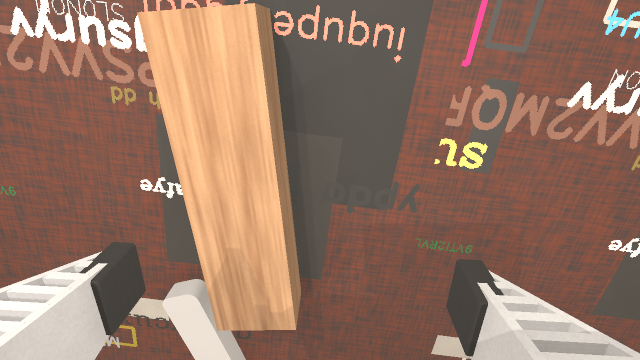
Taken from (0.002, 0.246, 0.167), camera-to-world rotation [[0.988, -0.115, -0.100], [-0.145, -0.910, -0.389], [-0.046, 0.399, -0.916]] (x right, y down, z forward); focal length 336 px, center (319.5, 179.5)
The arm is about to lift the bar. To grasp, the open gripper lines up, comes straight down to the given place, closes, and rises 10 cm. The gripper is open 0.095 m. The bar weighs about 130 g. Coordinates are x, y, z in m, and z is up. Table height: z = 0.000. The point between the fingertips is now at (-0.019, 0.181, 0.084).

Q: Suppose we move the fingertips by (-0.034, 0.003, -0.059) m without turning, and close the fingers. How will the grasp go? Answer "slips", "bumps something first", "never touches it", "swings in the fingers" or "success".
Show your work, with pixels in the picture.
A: Open fingertips: (138, 191) and (336, 199)
Their height above the table: 0.026 m
Way in: clear.
The fingers overlap it by 0.004 m from their tips.
Width at the pads: 0.045 m
Once gripped, the pads press on it about 5° from head-on.
Weight: about 130 g
Center of mass: (240, 188), 0.002 m horizontally from the middle of where it's gripped
The pads can hold that.
Answer: success

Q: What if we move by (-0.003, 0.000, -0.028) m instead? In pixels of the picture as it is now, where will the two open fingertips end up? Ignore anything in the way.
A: (172, 222) and (419, 233)

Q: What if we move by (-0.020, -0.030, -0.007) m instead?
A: (130, 326) and (388, 341)
